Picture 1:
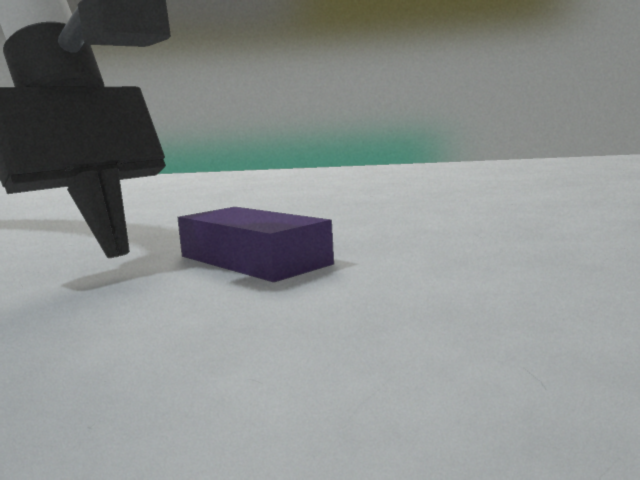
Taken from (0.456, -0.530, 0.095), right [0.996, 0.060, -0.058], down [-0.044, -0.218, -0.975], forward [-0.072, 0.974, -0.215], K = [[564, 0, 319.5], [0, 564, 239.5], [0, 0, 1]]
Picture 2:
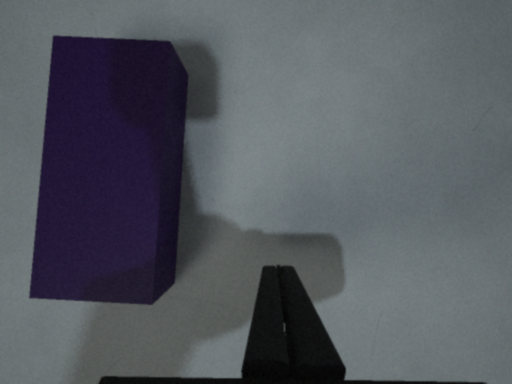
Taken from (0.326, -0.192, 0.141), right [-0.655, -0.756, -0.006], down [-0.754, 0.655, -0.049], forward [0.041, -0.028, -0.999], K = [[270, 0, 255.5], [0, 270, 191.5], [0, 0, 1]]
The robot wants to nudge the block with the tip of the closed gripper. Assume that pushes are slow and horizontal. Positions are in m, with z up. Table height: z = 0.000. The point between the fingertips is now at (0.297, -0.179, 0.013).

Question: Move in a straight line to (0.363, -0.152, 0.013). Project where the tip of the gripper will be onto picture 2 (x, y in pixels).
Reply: (142, 201)

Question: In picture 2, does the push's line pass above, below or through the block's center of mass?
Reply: Below it

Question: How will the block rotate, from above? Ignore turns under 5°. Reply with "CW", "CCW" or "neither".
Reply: CW
